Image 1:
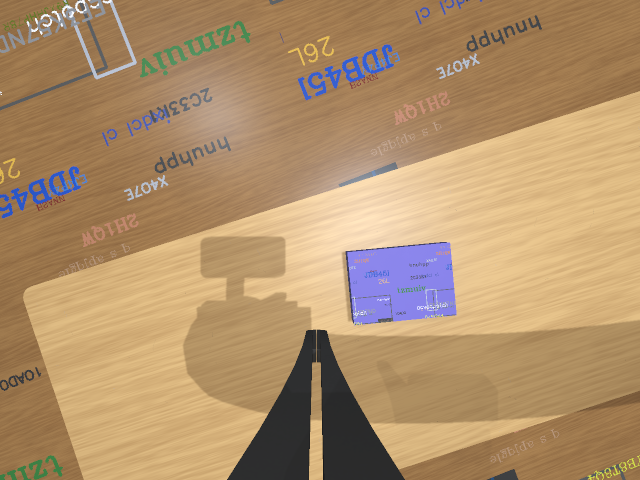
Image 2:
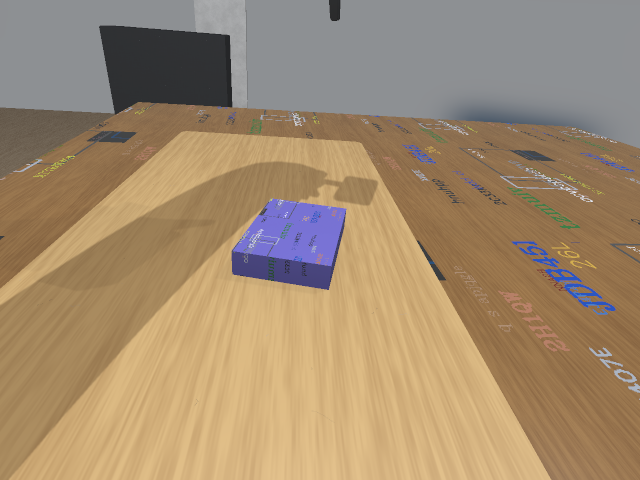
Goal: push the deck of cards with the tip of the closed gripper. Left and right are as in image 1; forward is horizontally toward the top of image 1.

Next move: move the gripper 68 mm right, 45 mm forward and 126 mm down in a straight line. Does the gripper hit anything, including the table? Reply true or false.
false
